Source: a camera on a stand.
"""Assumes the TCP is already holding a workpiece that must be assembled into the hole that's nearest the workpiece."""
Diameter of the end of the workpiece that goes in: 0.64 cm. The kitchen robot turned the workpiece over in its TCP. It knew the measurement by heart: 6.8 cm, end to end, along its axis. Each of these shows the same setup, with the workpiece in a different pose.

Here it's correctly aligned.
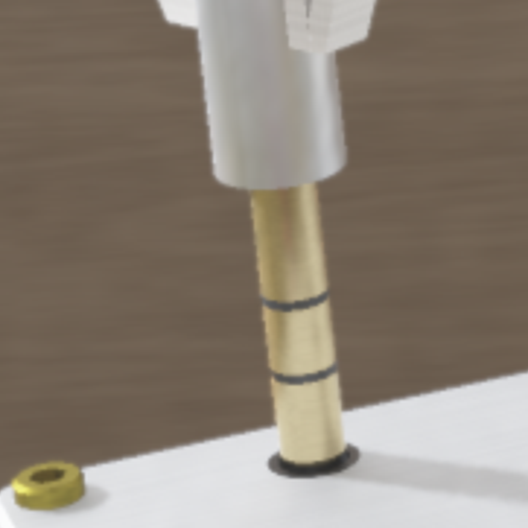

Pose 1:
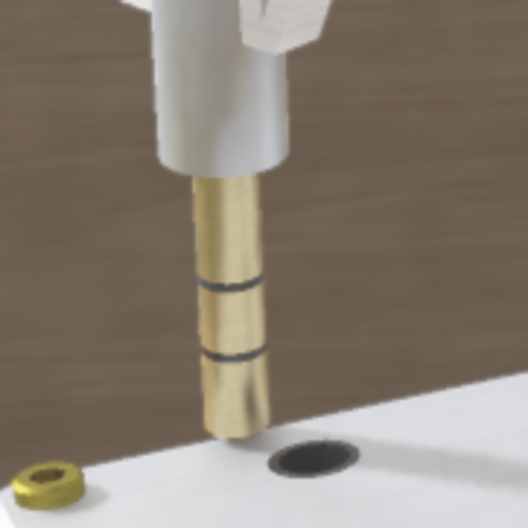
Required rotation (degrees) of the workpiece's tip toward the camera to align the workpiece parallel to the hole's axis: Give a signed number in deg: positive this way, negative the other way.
+5
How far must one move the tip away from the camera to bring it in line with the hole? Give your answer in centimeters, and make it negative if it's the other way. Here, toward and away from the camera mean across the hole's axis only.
-0.8
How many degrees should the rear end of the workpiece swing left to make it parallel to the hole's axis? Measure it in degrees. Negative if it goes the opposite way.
+4
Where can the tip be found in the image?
[237, 431]
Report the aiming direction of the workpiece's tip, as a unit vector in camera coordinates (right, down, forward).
[0.01, 0.94, 0.34]

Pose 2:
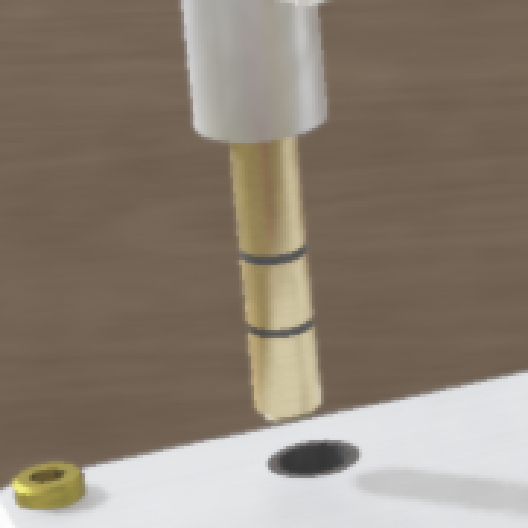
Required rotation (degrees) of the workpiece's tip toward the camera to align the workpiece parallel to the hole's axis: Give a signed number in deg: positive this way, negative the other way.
+1
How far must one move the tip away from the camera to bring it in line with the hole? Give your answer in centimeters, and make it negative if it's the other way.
+0.1
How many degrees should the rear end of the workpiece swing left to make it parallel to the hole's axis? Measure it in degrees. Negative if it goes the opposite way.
+1
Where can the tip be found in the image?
[289, 412]
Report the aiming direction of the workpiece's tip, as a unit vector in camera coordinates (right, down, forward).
[0.06, 0.95, 0.29]

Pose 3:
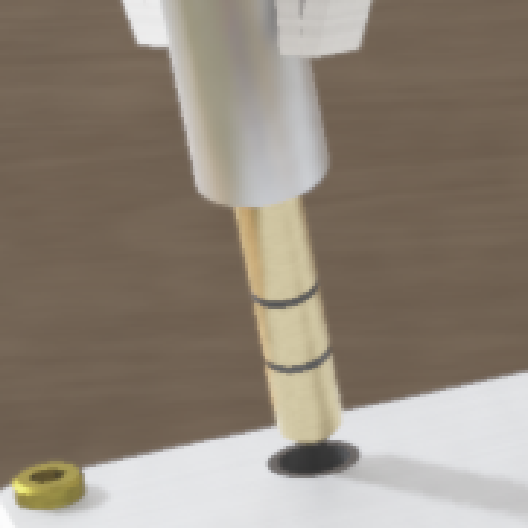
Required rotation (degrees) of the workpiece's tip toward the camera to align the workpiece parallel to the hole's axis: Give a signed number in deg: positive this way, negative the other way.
+12
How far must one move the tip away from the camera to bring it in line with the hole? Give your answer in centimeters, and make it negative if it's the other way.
0.0
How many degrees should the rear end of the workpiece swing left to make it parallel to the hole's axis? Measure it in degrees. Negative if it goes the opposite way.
-4
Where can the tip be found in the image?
[312, 430]
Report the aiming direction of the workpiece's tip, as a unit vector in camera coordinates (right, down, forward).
[0.11, 0.87, 0.48]

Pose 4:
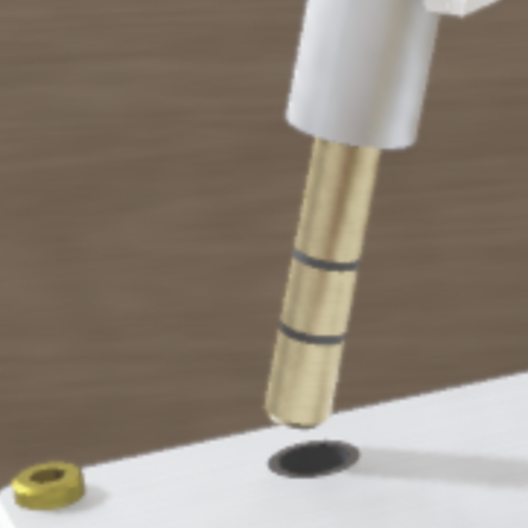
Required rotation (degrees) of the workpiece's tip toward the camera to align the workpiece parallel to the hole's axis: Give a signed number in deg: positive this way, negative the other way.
-2
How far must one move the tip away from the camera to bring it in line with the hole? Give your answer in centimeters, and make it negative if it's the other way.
-0.2
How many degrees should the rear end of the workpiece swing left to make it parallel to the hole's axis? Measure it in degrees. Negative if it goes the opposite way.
+16
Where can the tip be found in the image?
[295, 421]
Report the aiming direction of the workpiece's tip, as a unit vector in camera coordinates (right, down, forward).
[-0.20, 0.96, 0.20]

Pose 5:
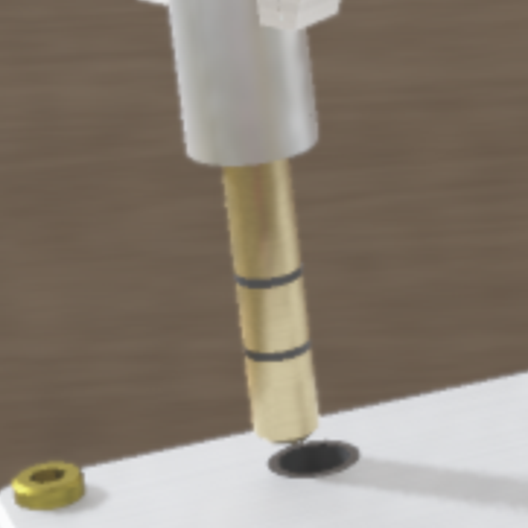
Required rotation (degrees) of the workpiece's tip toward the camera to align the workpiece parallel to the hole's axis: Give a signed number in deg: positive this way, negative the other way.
0
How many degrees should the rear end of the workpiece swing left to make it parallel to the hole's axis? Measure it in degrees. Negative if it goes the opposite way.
0
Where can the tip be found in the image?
[288, 436]
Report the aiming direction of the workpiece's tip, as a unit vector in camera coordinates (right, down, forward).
[0.09, 0.96, 0.27]

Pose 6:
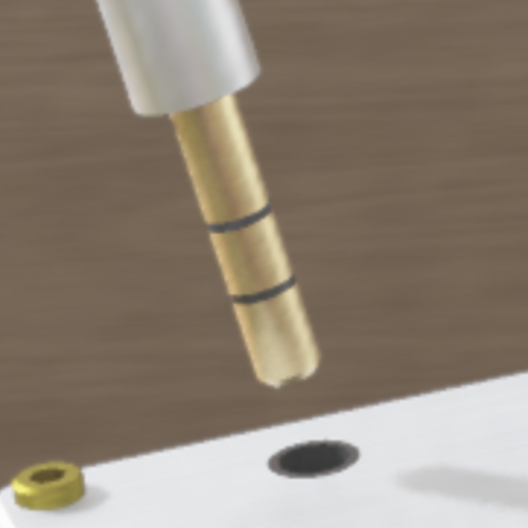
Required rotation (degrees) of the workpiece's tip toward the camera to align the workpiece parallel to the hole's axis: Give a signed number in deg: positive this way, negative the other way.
-3
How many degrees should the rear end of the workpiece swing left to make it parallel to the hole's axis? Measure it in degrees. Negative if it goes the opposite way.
-11
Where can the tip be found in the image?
[292, 375]
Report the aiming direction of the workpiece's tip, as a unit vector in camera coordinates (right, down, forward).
[0.28, 0.93, 0.24]

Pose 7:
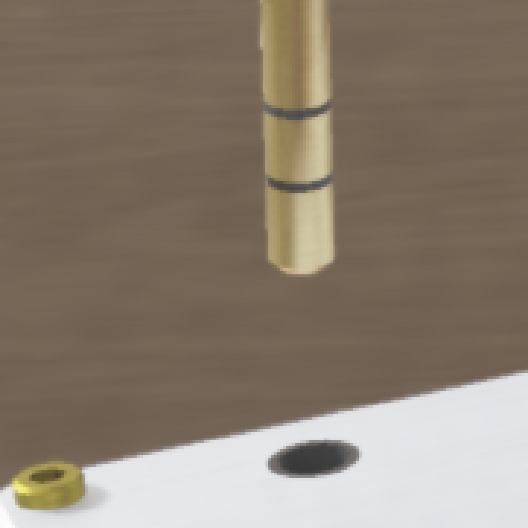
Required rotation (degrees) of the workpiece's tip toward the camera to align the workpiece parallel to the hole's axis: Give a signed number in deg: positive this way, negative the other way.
+5
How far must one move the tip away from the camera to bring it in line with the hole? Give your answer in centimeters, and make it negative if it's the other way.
-0.1
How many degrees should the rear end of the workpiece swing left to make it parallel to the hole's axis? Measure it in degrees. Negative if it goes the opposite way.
+4
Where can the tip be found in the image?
[302, 264]
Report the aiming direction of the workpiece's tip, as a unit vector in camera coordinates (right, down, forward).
[0.00, 0.94, 0.35]
